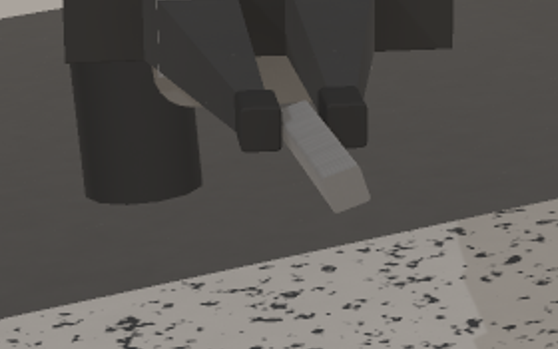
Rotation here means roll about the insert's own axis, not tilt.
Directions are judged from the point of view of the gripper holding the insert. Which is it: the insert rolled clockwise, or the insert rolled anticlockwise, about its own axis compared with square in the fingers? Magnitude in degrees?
clockwise, 18.2°

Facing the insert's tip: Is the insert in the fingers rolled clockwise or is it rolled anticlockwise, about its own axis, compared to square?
anticlockwise
